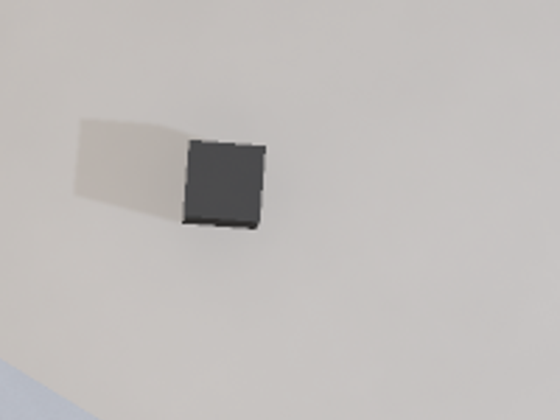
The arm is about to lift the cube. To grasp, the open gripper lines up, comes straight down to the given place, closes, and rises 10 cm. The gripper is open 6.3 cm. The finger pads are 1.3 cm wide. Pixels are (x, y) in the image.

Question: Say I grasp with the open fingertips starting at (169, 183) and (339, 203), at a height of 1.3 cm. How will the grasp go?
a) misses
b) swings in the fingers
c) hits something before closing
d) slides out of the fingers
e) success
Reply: e
